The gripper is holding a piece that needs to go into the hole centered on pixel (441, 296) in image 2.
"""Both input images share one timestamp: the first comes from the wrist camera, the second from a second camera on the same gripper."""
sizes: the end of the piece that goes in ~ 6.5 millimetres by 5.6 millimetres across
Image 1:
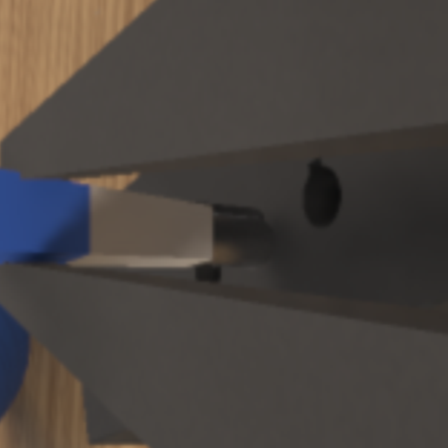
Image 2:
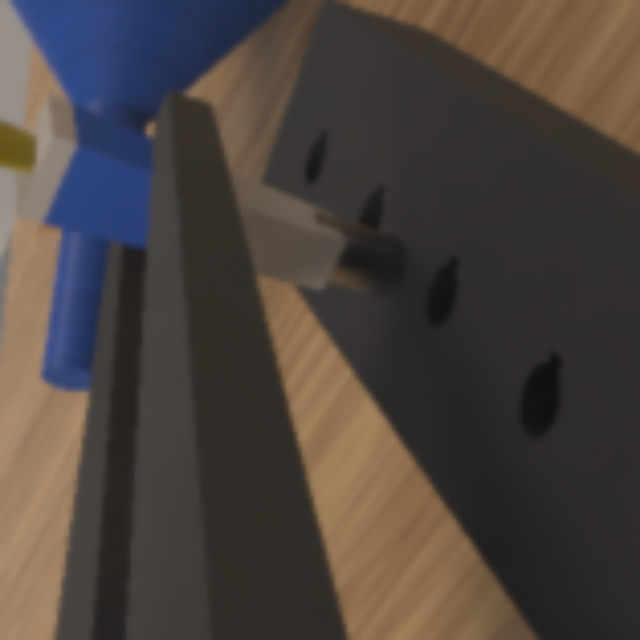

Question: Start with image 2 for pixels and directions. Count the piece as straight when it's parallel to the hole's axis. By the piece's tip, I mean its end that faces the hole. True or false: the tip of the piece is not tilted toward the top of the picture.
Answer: True
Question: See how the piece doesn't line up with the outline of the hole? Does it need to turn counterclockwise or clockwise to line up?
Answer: counterclockwise
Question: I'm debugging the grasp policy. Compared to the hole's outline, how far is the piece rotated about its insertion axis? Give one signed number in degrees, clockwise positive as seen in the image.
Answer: 10°
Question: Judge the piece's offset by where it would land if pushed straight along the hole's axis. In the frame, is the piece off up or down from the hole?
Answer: up
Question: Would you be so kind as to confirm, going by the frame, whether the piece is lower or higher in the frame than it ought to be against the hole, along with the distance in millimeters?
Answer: Higher, 0.9 mm
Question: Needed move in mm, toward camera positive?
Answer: 9.7 mm
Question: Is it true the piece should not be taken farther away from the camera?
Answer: Yes
